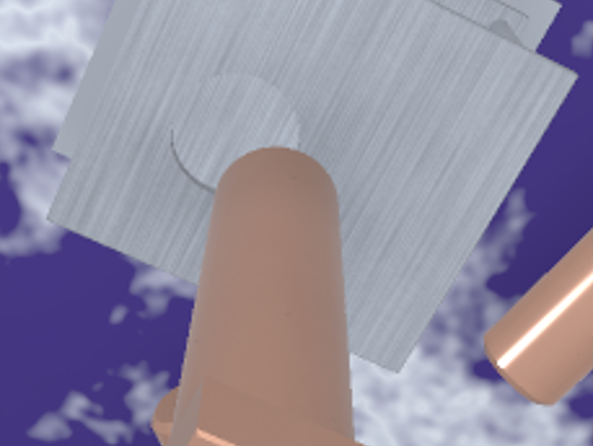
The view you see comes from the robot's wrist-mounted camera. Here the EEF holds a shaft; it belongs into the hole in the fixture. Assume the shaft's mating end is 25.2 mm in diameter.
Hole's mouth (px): x=235, y=136
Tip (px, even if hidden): x=276, y=203
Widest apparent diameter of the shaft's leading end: 104 px
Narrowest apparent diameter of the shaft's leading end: 97 px
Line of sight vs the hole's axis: 18°
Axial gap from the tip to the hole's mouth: 3 mm
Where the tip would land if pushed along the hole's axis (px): x=276, y=198

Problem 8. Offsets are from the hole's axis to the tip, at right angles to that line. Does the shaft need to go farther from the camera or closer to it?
Closer to the camera, by 13 mm.

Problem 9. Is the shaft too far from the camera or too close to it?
Too far from the camera, by 13 mm.
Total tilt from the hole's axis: 1°
